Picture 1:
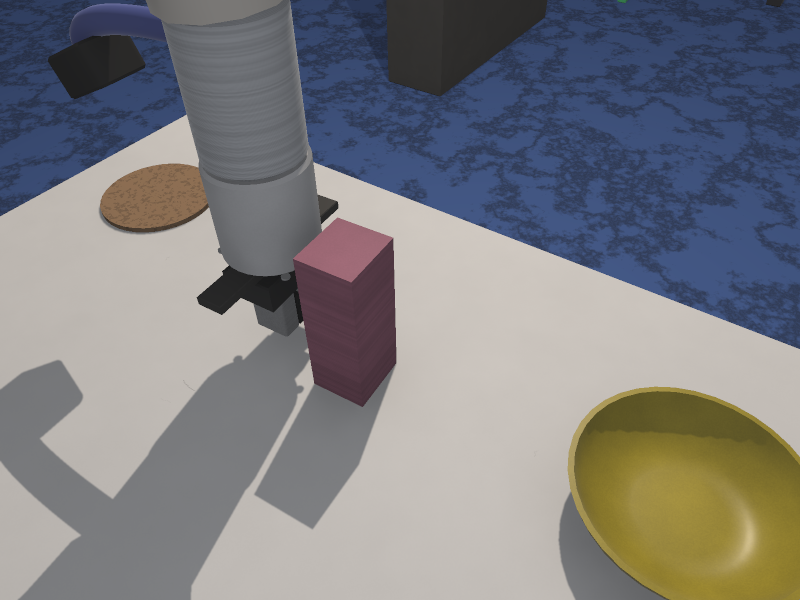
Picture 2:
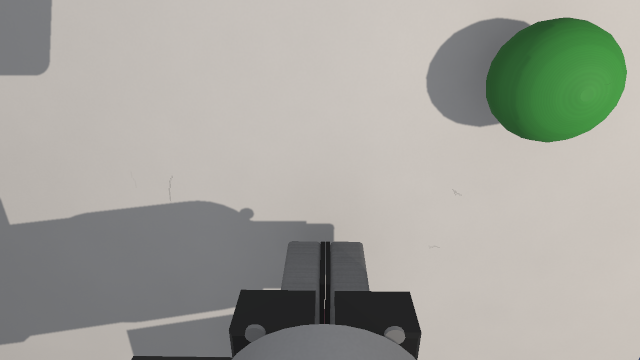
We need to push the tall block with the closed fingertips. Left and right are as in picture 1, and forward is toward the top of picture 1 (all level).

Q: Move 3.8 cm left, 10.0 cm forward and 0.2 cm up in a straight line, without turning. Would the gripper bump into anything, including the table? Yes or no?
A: Yes
